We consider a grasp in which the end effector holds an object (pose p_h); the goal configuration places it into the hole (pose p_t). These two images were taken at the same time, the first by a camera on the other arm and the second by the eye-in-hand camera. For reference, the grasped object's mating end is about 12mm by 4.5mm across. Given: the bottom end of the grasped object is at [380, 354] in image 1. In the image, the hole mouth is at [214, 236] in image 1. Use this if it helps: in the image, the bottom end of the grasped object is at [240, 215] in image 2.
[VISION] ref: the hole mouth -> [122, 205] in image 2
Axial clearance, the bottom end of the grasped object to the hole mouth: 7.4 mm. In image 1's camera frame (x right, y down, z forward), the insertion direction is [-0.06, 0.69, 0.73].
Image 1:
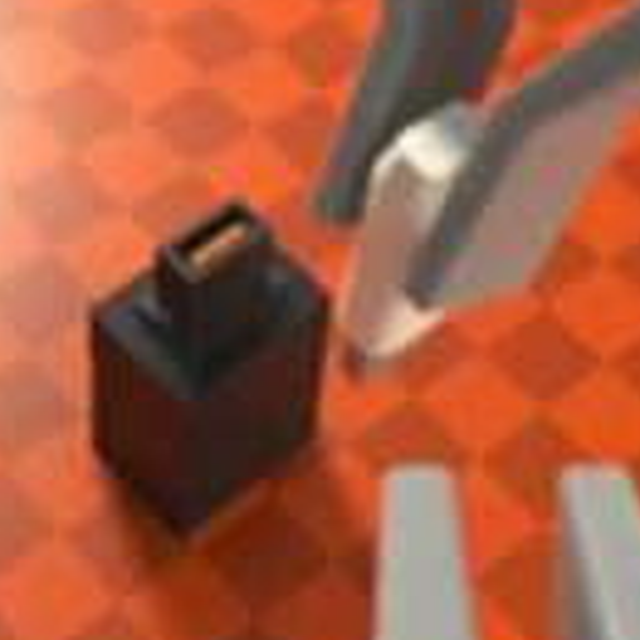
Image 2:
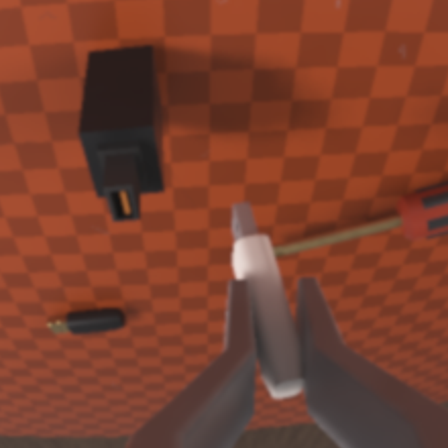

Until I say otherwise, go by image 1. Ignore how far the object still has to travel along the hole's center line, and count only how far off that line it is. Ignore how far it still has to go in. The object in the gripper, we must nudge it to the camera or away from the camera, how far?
Away from the camera, 22 mm.
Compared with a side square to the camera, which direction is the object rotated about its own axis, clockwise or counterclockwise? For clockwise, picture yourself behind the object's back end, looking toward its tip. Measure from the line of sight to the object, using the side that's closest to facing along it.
clockwise
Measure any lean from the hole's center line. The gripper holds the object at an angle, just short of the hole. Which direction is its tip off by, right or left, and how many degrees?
Left, 4 degrees
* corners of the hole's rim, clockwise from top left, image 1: [169, 248], [235, 203], [259, 224], [193, 270]
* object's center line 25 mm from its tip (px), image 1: [410, 258]
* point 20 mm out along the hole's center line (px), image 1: [219, 148]
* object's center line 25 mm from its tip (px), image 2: [261, 292]
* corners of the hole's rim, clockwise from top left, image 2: [109, 192], [127, 190], [134, 218], [117, 219]
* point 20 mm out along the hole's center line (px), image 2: [121, 263]
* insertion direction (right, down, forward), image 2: [-0.08, -0.71, 0.70]
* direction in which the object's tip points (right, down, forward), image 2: [-0.19, -0.71, 0.67]
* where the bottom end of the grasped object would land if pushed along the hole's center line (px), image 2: [237, 195]
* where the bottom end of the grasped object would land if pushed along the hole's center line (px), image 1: [375, 384]
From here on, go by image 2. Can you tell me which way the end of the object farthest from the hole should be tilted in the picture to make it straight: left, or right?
Left
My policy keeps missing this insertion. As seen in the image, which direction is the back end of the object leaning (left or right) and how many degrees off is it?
Right, 6 degrees
